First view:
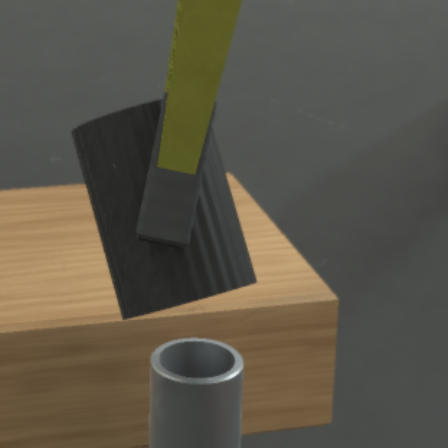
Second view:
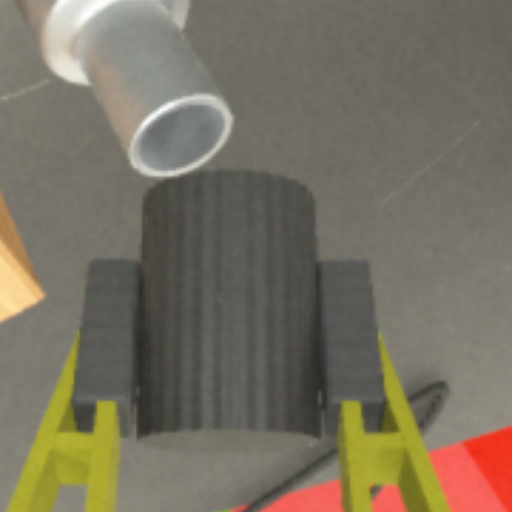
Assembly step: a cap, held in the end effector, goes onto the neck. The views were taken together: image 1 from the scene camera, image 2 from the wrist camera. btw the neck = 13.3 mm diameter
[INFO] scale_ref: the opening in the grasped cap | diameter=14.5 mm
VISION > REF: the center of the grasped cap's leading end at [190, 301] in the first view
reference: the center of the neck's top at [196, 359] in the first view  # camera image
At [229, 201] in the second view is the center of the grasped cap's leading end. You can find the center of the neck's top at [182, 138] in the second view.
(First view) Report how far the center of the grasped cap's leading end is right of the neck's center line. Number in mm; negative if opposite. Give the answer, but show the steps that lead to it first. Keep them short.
Leading end at [190, 301], neck at [196, 359]
Gap along the axis ≈ 9.7 mm
Pushed straight on, it lands at [188, 363]
Its miss has a component of 8.3 px left
Scale that way ≈ 7.06 px/mm
Offset = 8.3 / 7.06 = 1.2 mm
Answer: -1.2
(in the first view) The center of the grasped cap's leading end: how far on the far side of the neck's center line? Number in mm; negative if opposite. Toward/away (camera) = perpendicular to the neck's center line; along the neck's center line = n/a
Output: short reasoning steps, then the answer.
The first view: leading end at [190, 301], neck at [196, 359]
The second view: leading end at [229, 201], neck at [182, 138]
Let g be the gap along the axis, d the offset away from the first view's camera, and s the offset to the right in the first view
s ≈ -1.2 mm
In the first view it looks 7.9 mm out along the axis: 0.88 g + 0.47 d = 7.9
In the second view it looks 0.9 mm across the axis (right is positive): -0.93 d + 0.35 s = 0.9
Solving: g = 9.7 mm, d = -1.4 mm
Answer: -1.4
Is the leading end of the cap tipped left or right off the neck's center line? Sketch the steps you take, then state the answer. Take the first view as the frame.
Leading end at [190, 301]
20 mm back along its center line: [151, 163]
If it were straight, that would be at [193, 166]
The difference has a component of 43.4 px left
At about 7.23 px/mm, that's 43.4 / 7.23 = 6.0 mm
Its back end leans asin(6.0 / 20) = 17° that way, so its leading end points right
Answer: Right
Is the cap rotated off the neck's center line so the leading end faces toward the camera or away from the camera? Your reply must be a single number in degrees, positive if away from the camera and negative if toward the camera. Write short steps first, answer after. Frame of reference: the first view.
If it were straight, the cap would be seen about 64° from end-on
It's seen about 89° from end-on
Its back end leans 89 - 64 = 25° away from the camera, so its leading end points toward the camera
Answer: -25
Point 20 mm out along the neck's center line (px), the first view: [200, 229]
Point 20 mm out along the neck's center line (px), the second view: [259, 268]
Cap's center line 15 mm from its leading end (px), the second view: [228, 330]
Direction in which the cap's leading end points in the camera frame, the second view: [0.00, -0.90, 0.43]
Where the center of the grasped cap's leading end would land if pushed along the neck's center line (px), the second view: [193, 141]
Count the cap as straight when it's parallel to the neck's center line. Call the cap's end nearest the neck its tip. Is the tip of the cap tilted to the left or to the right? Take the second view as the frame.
The tip is tilted to the right.
